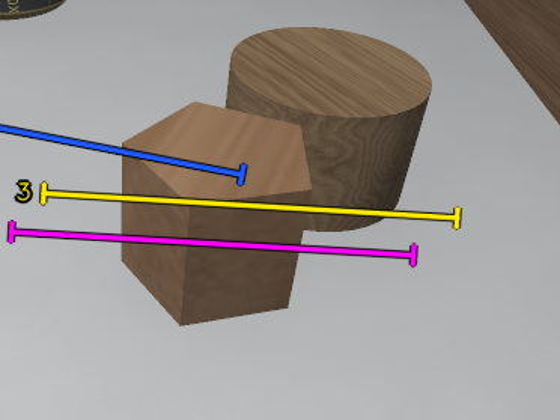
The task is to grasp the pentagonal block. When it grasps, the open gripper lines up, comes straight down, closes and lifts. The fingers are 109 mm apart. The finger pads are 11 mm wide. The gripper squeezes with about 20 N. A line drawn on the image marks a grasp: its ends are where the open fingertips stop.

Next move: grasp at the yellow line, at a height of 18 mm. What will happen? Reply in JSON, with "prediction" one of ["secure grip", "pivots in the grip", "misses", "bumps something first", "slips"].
{"prediction": "secure grip"}
